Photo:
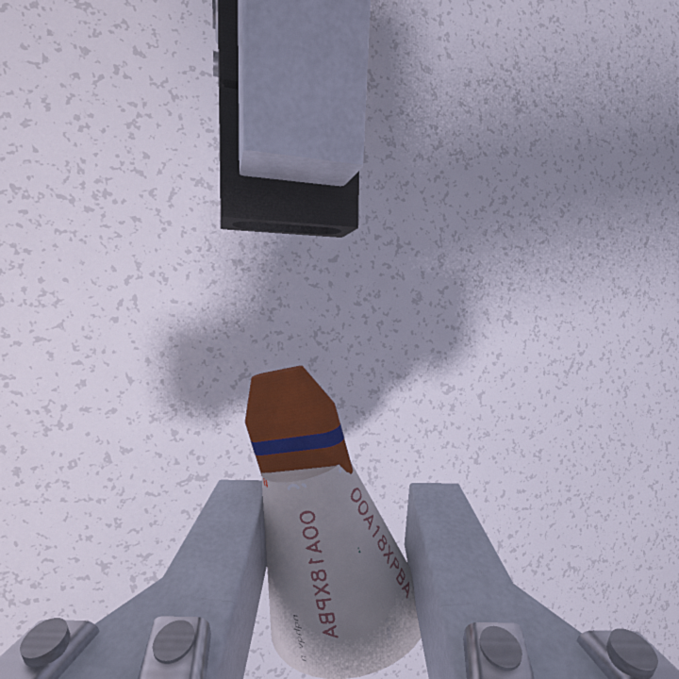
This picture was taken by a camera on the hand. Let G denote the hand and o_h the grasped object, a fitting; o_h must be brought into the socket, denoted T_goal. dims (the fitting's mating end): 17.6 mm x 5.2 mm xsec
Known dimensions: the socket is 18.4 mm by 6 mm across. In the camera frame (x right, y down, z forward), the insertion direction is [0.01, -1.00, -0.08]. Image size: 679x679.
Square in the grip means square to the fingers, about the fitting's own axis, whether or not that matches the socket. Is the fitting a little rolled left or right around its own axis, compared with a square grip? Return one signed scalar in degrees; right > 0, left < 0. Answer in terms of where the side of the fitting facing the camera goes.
-16
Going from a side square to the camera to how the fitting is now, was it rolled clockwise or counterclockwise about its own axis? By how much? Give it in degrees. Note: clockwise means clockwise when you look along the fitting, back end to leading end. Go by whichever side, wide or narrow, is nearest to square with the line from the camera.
29° counterclockwise
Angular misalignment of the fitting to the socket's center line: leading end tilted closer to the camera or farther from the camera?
closer
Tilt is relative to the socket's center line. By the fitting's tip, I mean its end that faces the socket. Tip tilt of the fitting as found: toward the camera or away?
As found, the tip is tilted 2° toward the camera.
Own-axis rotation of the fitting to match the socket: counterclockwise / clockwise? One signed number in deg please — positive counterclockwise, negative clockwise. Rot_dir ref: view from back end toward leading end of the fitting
-34
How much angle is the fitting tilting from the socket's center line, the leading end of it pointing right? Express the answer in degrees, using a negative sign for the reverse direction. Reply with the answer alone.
-16
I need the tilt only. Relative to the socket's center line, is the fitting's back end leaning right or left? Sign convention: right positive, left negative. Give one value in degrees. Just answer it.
16
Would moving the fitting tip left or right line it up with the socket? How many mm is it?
2 mm right
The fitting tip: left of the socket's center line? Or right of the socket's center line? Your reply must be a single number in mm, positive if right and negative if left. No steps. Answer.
-2
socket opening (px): (288, 228)
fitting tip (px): (276, 371)
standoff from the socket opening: 24 mm
